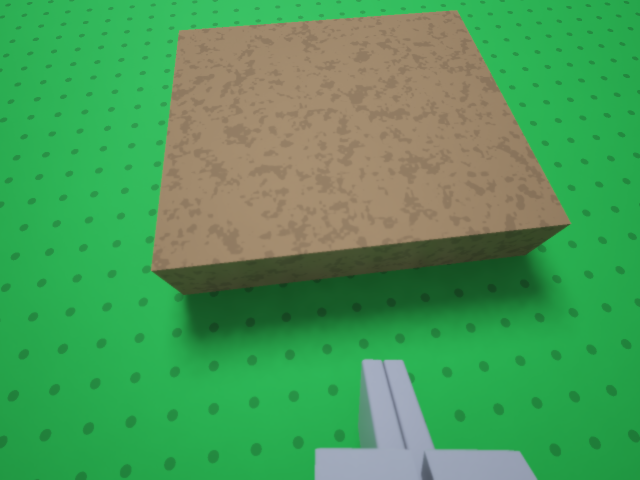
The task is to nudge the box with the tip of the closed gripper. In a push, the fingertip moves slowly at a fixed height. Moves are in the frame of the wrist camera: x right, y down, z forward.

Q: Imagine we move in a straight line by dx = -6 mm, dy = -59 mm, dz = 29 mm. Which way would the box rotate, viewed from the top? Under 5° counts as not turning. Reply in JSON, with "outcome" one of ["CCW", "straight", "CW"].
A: {"outcome": "straight"}

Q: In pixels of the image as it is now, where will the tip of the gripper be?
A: [348, 188]

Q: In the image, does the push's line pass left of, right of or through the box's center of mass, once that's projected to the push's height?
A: Through it

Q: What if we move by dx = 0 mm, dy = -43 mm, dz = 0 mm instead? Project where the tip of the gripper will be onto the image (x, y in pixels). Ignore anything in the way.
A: [379, 230]

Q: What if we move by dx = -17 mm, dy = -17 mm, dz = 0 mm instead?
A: [314, 328]

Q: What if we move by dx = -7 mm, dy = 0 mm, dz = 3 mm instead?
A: [352, 386]
